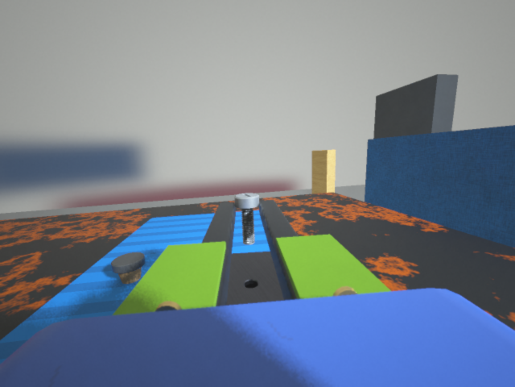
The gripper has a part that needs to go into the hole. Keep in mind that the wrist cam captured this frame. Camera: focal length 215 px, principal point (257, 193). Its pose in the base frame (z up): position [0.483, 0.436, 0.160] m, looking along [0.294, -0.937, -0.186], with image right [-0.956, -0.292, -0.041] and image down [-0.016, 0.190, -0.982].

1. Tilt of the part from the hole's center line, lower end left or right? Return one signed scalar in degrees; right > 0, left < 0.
0
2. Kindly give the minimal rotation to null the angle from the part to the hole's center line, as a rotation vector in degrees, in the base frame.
[0, 0, 0]
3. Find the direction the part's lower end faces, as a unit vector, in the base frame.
[0.00, 0.00, -1.00]
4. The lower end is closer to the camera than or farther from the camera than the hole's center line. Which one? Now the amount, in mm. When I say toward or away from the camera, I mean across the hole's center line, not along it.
0.5 mm closer
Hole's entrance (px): (251, 283)
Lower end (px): (248, 242)
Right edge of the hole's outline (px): (257, 283)
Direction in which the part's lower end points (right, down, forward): [0.04, 0.98, 0.18]
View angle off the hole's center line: 57 degrees
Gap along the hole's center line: 36.5 mm
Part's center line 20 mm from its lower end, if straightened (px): (247, 218)
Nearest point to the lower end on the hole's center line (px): (248, 242)
